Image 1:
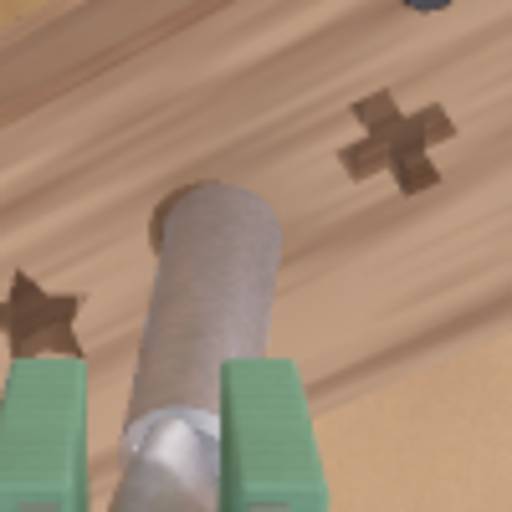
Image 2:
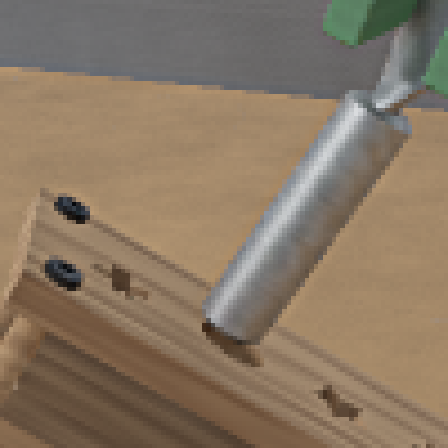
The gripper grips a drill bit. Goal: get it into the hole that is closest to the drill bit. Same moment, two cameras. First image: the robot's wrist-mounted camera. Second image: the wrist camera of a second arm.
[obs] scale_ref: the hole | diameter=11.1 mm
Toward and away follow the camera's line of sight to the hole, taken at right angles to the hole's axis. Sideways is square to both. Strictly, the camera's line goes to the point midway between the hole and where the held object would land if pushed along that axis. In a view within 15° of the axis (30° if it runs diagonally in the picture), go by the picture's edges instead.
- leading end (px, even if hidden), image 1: [223, 229]
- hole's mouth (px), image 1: [208, 235]
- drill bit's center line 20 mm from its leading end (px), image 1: [203, 352]
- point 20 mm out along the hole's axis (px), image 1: [187, 358]
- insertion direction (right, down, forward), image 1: [0.11, -0.60, 0.79]
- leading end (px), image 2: [227, 328]
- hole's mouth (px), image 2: [232, 344]
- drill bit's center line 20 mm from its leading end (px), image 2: [309, 211]
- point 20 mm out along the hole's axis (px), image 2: [314, 229]
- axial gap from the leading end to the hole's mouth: 1.9 mm
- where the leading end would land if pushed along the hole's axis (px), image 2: [220, 339]
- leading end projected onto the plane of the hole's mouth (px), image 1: [225, 218]
